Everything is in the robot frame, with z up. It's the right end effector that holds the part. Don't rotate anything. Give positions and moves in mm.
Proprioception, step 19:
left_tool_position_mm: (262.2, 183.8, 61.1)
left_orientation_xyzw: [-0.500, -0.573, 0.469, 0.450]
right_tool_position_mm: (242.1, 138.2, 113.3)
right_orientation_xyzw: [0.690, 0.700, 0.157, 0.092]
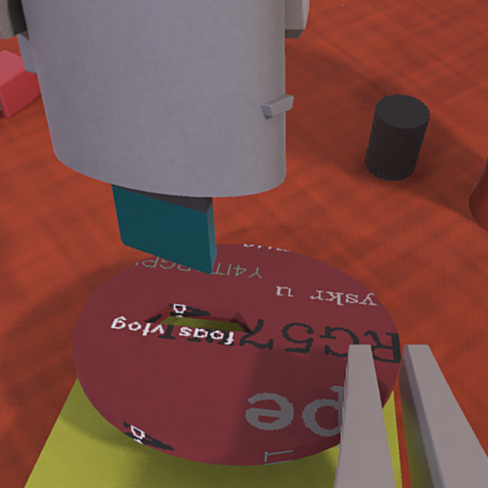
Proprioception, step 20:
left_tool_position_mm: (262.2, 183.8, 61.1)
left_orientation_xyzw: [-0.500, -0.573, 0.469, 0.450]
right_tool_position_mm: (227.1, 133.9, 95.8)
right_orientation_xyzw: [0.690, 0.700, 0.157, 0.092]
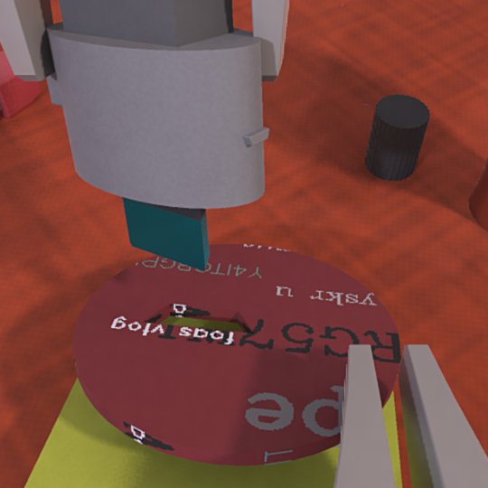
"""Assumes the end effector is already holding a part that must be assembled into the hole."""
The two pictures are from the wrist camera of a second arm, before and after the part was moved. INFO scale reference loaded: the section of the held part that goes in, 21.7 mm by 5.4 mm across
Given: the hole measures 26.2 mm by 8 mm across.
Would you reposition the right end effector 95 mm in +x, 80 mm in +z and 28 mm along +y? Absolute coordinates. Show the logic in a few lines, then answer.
Now at (227.1, 133.9, 95.8)
Move by (95.0, 28.0, 80.0)
x: 227.1 + 95.0 = 322.1
y: 133.9 + 28.0 = 161.9
z: 95.8 + 80.0 = 175.8
So: (322.1, 161.9, 175.8)
